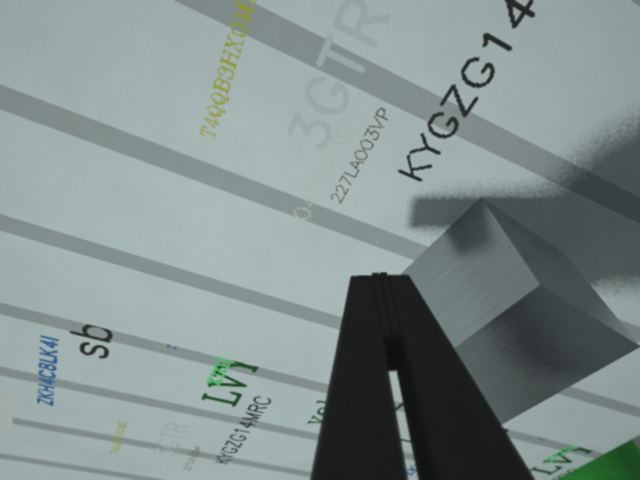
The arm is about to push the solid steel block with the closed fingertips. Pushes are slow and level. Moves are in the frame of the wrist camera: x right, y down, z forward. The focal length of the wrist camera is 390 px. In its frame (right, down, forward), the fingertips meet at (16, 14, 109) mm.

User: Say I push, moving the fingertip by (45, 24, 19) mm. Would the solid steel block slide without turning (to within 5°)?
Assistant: Yes

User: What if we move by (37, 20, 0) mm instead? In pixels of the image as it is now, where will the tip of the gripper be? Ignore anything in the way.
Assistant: (509, 360)

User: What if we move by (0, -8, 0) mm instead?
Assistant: (377, 260)

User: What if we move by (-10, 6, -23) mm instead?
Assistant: (346, 331)
